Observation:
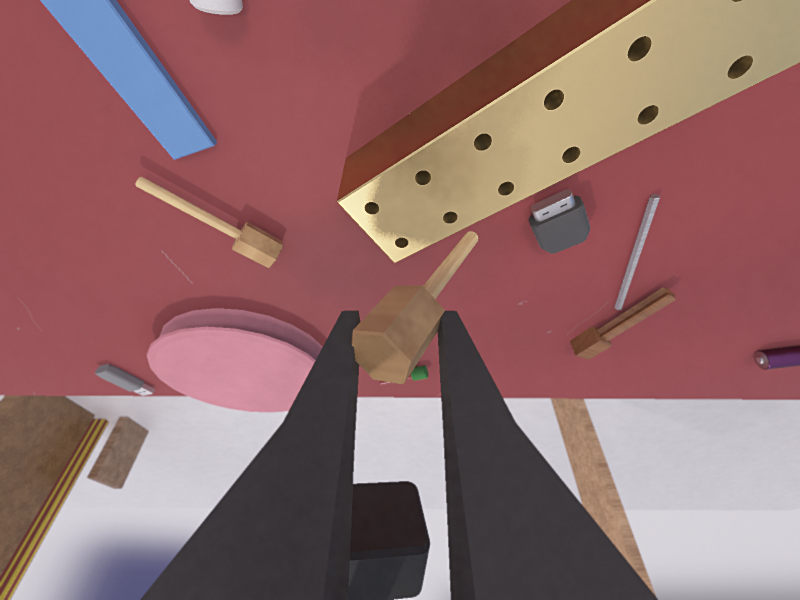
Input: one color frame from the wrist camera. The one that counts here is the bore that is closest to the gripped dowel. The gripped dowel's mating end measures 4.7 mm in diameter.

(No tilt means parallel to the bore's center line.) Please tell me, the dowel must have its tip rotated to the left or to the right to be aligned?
To the left.
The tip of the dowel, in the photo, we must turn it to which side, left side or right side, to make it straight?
left
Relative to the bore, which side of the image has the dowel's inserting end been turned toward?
Right
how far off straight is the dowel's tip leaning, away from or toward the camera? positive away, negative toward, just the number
+19.6°
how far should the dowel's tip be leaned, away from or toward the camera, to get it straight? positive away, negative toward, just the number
-19.6°
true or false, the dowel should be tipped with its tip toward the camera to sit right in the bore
true
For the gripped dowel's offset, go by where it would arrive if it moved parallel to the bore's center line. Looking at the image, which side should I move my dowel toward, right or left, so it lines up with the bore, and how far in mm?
Left, 6.3 mm
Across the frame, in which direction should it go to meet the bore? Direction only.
left
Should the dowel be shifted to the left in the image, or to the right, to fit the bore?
It should be shifted to the left.
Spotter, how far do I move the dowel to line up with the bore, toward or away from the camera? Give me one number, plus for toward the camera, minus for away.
-1.2 mm
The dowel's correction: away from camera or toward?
Away from the camera.
